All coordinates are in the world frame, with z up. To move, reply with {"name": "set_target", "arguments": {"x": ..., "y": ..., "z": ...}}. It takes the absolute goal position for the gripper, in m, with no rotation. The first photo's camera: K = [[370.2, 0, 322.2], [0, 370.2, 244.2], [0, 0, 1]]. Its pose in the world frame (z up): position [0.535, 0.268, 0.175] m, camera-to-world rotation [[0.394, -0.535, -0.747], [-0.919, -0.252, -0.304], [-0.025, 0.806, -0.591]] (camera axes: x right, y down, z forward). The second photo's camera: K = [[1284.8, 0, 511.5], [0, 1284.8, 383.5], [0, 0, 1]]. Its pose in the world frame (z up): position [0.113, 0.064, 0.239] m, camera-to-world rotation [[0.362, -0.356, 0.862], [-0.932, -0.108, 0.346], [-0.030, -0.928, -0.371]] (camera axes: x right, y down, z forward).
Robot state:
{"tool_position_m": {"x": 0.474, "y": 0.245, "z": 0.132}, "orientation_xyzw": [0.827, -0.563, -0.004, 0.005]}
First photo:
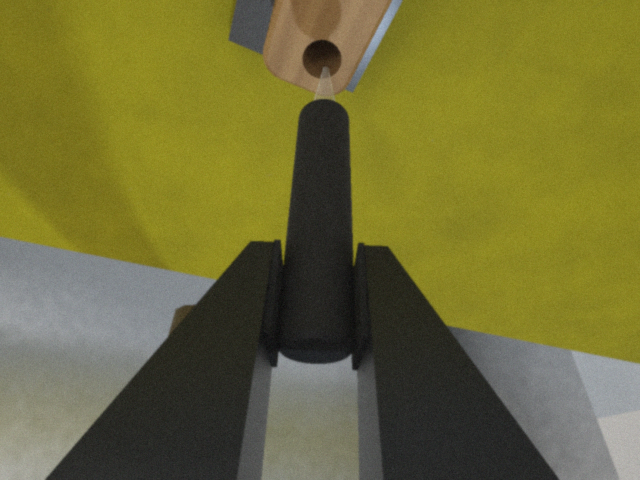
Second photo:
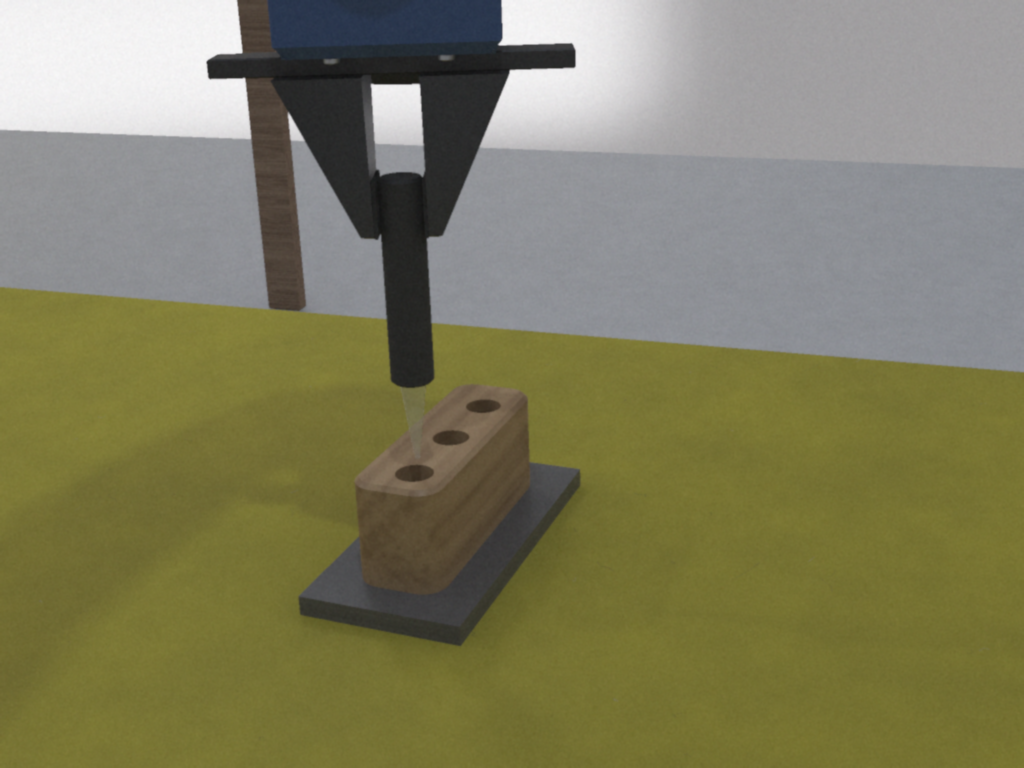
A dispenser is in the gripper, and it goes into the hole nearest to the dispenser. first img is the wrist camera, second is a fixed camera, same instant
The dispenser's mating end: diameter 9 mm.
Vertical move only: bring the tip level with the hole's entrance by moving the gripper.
{"name": "set_target", "arguments": {"x": 0.474, "y": 0.245, "z": 0.126}}
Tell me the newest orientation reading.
[0.827, -0.563, -0.004, 0.005]
